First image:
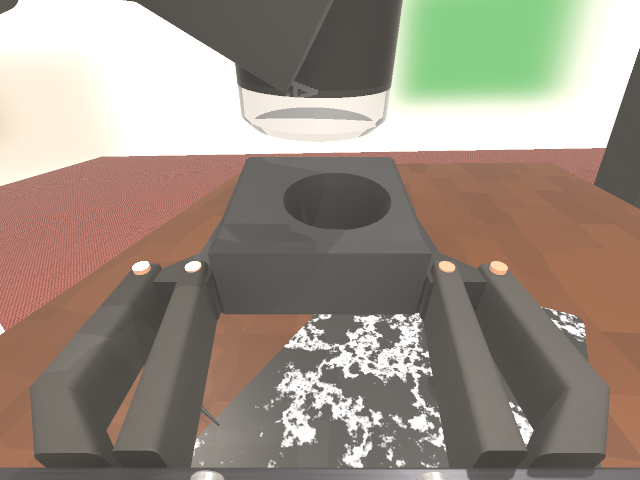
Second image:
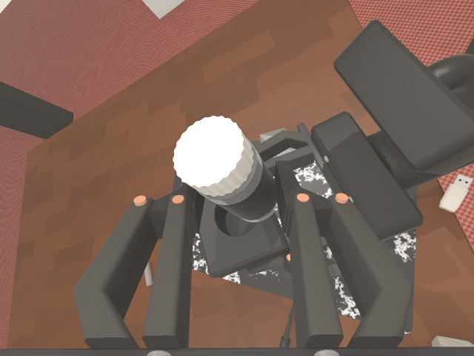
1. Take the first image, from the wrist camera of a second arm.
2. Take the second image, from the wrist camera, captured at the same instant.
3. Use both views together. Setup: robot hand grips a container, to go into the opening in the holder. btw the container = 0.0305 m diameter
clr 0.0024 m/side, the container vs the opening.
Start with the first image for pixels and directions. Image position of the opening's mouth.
(336, 197)
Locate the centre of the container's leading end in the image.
(314, 121)
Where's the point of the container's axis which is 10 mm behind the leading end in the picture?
(314, 70)
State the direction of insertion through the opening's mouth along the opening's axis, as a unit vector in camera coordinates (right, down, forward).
[0.00, 0.78, 0.63]
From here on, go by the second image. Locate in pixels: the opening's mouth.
(236, 212)
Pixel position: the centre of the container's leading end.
(255, 197)
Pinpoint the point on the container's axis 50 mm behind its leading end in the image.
(222, 164)
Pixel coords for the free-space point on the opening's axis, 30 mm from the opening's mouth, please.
(222, 201)
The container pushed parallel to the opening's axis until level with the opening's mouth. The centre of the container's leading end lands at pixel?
(265, 209)
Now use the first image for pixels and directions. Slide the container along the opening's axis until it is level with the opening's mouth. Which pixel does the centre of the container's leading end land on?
(315, 236)
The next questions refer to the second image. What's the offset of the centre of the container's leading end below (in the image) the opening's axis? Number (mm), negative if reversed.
0
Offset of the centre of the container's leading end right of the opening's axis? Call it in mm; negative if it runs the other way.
22
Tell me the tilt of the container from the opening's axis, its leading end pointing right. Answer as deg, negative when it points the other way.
4
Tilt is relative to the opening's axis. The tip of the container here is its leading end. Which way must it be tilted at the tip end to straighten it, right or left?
left
